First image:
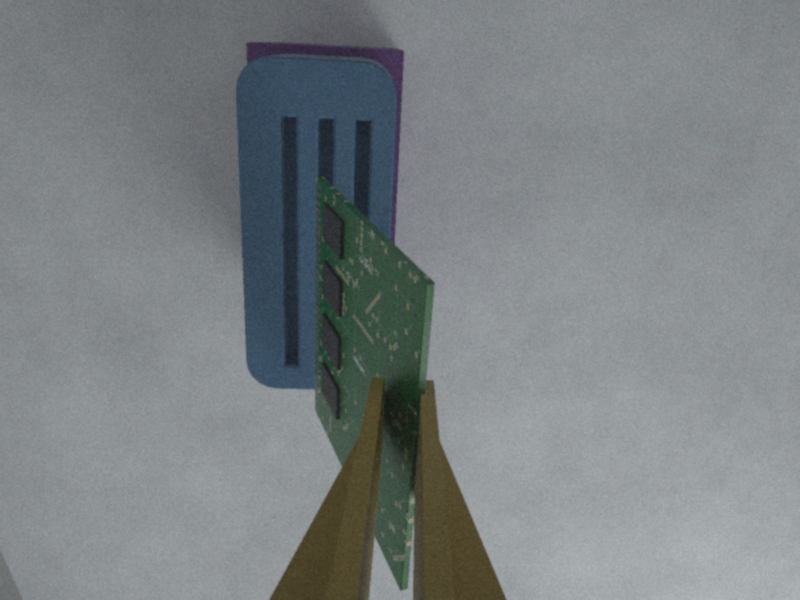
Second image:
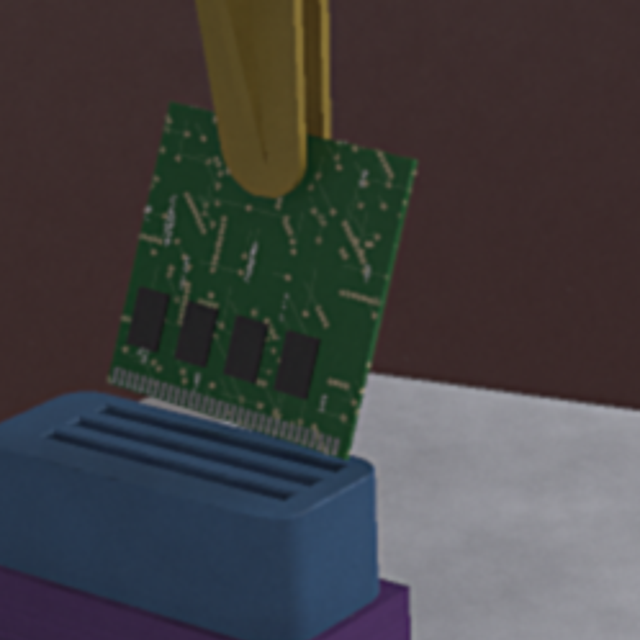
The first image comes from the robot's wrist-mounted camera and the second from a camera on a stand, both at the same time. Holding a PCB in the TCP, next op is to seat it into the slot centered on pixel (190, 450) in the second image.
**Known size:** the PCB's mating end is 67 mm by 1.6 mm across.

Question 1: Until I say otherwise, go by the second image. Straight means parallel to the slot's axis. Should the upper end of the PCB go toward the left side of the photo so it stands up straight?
Yes
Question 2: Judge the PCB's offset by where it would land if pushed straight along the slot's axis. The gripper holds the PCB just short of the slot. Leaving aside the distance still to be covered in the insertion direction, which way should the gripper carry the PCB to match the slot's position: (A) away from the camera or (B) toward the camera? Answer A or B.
A
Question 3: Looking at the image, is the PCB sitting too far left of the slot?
No
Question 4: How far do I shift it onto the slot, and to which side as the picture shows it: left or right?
7.7 mm to the left
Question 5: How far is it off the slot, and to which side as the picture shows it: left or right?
7.7 mm to the right
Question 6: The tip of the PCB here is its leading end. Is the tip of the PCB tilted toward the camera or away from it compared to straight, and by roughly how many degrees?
Toward the camera, 13°
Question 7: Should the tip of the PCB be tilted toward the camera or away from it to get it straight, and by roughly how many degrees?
Away from the camera, 13°
